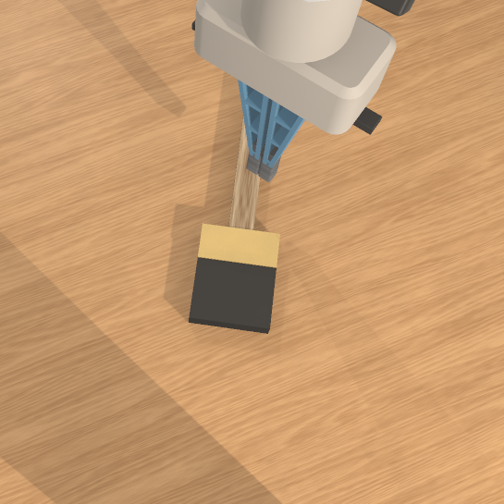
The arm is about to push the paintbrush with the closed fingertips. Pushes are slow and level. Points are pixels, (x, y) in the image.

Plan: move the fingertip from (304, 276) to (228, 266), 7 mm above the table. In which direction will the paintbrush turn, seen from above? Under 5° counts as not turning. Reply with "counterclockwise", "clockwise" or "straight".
clockwise
